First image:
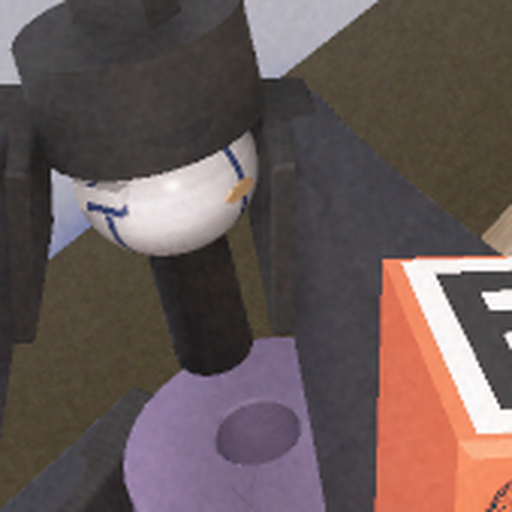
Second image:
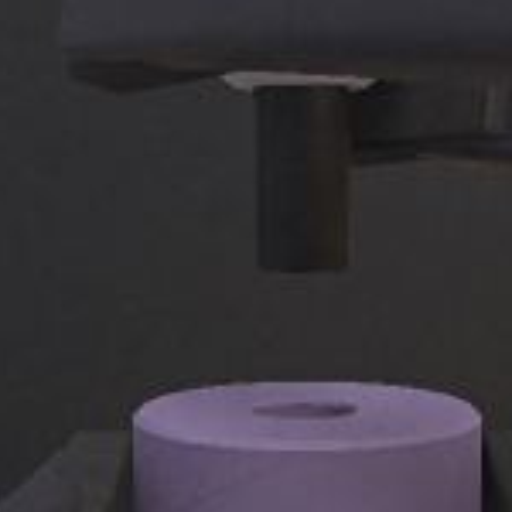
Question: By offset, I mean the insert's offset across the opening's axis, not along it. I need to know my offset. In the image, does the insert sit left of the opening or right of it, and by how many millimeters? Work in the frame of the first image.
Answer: Left of it, 2.5 mm
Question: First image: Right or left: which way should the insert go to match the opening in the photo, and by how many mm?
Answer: Right, 2.5 mm
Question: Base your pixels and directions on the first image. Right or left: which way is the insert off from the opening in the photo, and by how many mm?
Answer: Left, 2.5 mm
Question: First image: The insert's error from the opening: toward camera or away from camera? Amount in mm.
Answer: Toward camera, 2.2 mm.
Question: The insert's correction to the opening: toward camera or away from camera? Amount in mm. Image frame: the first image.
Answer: Away from camera, 2.2 mm.
